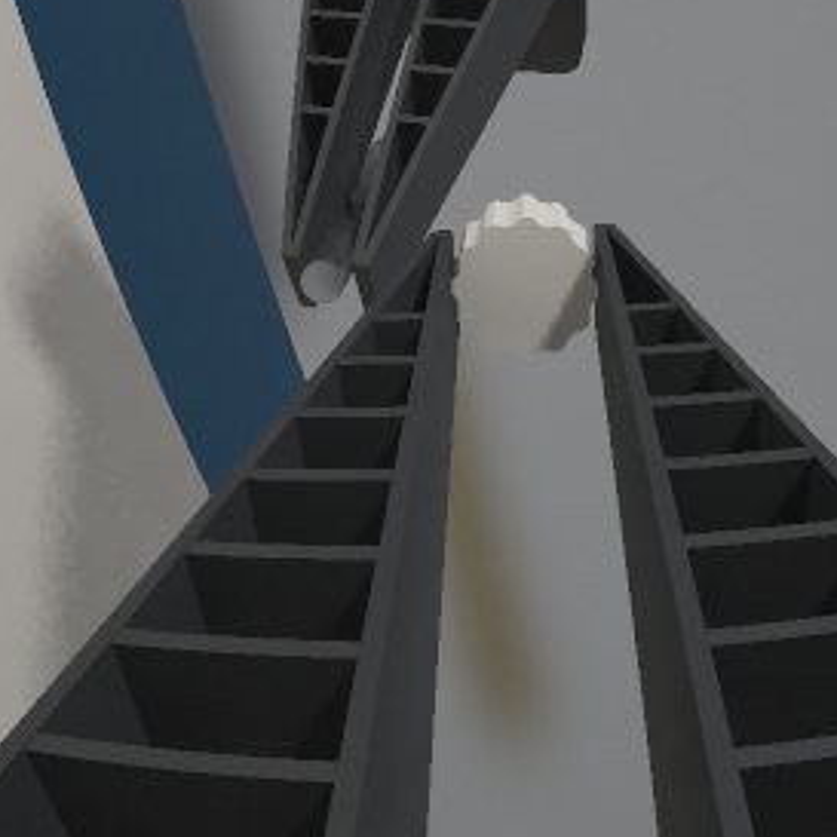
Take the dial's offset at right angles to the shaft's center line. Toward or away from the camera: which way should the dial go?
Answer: Away from the camera
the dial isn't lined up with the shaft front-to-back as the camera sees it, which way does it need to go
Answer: back, away from the camera
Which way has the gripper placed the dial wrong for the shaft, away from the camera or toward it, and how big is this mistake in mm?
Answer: Toward the camera, 12.2 mm.
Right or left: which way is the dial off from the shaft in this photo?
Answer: It's off to the right.
